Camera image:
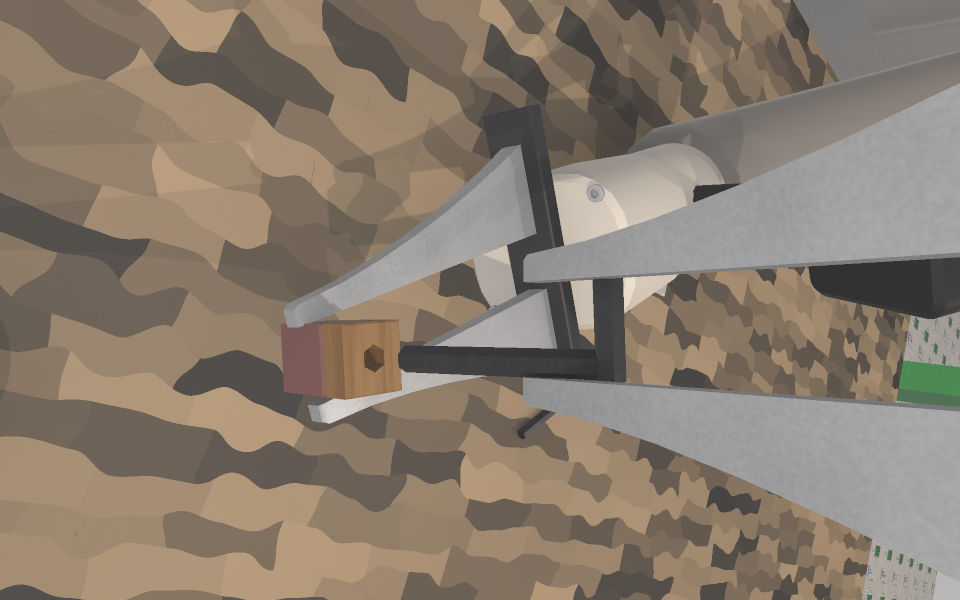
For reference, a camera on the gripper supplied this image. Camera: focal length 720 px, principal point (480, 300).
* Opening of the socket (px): (374, 358)
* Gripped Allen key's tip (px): (404, 358)
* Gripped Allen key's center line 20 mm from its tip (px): (502, 362)
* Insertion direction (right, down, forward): [-0.71, 0.02, 0.71]
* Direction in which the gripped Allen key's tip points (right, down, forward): [-0.88, 0.01, 0.48]
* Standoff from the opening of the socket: 10.0 mm
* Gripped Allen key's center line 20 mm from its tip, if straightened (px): (482, 362)
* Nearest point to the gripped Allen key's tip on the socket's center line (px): (407, 360)
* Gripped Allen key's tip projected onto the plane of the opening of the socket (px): (371, 357)
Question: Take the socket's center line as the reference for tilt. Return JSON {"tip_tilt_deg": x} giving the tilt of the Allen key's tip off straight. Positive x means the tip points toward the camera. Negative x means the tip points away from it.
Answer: {"tip_tilt_deg": 16}
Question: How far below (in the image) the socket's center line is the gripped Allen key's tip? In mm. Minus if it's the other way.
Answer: -0.2
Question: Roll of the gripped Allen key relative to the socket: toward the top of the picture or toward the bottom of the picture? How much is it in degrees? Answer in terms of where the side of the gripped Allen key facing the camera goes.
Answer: 2° down
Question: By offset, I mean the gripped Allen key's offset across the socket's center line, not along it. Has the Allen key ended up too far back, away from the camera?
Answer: No
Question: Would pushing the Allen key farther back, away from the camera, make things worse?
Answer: No
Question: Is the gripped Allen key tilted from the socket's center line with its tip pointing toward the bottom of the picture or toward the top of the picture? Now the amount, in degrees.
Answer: 1° down
